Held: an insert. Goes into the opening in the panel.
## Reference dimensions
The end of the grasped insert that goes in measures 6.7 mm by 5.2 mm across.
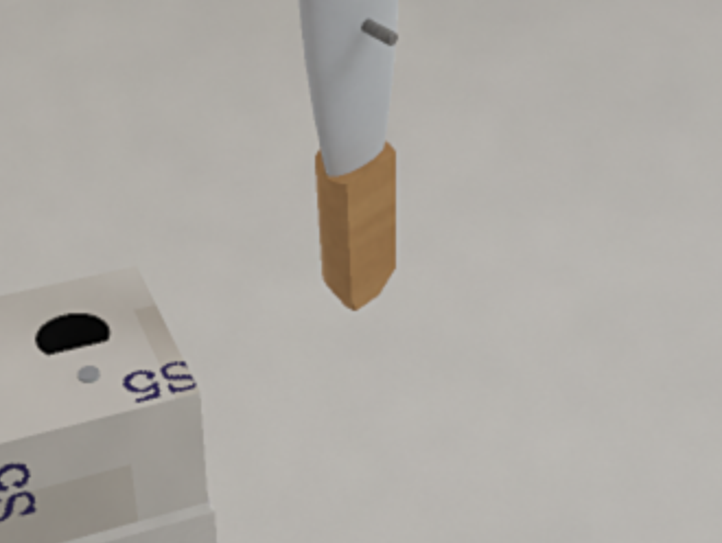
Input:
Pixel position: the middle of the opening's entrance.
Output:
(72, 335)
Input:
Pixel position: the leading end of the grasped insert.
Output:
(360, 298)
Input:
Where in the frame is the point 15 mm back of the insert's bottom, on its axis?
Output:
(355, 166)
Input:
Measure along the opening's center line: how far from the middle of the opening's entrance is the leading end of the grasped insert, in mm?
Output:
4.4 mm
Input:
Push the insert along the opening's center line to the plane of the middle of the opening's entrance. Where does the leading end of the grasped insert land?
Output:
(358, 336)
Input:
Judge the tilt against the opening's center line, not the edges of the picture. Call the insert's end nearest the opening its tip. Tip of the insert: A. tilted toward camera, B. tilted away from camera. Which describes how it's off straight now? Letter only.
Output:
B
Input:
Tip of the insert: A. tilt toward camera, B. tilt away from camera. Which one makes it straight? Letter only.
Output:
A
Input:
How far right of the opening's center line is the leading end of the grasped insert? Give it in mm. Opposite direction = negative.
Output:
26.7
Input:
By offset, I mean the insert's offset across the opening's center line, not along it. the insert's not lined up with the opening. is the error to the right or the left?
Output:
to the right
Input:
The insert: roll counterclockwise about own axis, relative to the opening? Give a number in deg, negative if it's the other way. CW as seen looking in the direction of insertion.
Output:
19
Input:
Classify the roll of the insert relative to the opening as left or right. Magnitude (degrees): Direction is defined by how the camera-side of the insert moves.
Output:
19° right
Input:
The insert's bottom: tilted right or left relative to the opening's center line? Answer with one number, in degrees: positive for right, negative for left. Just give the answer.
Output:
4
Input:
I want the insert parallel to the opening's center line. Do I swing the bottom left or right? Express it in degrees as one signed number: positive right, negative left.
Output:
-4
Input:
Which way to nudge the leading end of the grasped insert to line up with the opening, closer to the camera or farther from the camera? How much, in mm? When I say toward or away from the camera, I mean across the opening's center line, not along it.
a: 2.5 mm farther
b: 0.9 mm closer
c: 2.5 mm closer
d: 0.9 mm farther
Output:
a
